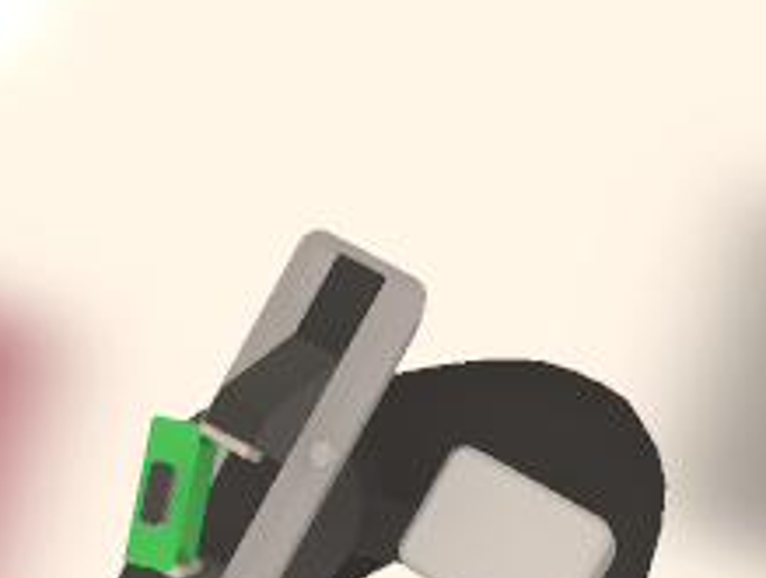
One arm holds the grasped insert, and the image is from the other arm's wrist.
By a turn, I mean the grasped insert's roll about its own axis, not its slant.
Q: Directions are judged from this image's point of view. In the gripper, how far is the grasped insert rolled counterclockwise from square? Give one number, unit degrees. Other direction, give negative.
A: 17
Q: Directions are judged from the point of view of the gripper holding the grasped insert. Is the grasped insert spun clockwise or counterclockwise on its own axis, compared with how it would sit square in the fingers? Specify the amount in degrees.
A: Clockwise, 17°
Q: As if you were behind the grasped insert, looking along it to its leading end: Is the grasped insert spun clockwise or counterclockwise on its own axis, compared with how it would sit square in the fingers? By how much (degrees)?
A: Clockwise, 17°
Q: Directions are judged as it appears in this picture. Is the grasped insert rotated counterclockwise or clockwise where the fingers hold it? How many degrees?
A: Counterclockwise, 17°
